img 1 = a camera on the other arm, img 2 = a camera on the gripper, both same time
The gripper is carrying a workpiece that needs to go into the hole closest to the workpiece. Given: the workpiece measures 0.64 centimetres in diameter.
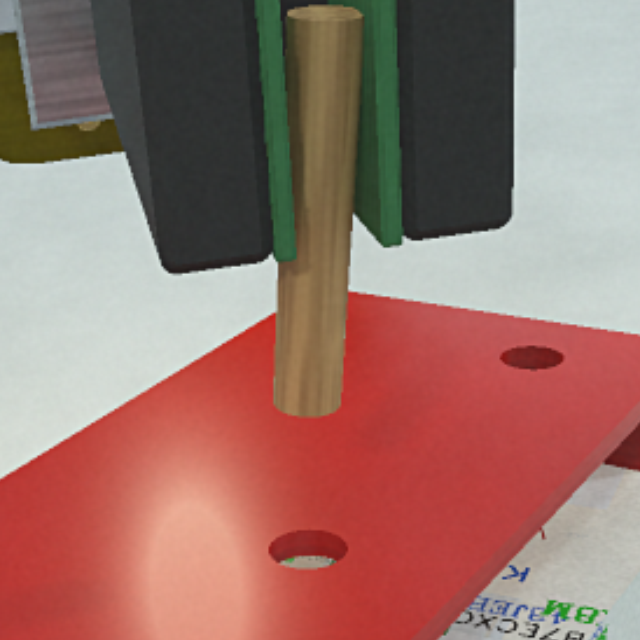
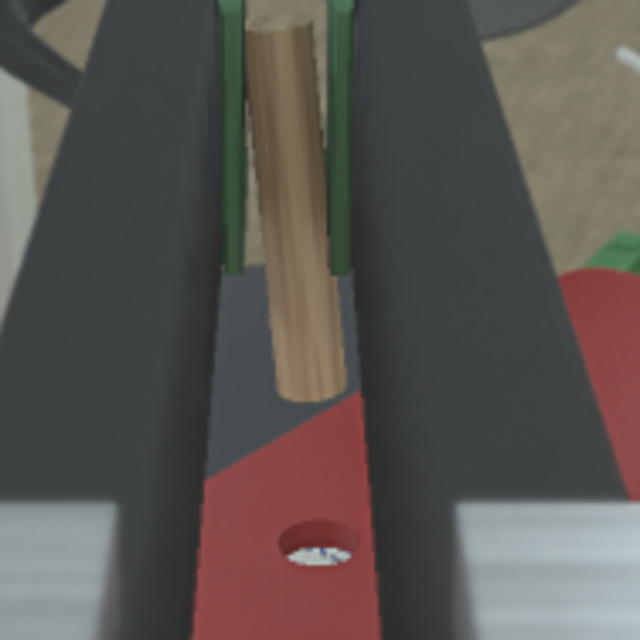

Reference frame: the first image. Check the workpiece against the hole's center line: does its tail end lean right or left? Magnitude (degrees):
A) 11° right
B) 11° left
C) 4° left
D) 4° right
D
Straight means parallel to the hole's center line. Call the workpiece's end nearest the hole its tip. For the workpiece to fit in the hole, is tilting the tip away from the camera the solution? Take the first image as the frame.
No
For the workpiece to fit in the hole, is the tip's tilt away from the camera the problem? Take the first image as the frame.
Yes
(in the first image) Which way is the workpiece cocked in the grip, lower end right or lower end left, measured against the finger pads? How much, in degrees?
Left, 5°
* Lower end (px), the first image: (306, 402)
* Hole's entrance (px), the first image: (307, 548)
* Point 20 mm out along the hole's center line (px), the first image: (302, 362)
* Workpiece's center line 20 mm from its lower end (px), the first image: (317, 192)
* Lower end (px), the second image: (312, 387)
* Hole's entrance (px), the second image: (319, 541)
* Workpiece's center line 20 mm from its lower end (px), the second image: (291, 181)
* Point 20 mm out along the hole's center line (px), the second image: (313, 350)
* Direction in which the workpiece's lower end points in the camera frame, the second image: [0.09, 0.96, 0.26]
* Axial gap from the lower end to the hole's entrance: 16 mm
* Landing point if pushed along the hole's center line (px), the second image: (316, 539)
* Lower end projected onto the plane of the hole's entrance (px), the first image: (310, 550)
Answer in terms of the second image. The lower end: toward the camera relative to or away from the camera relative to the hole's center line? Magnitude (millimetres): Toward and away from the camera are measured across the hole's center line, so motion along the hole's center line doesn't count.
0 mm
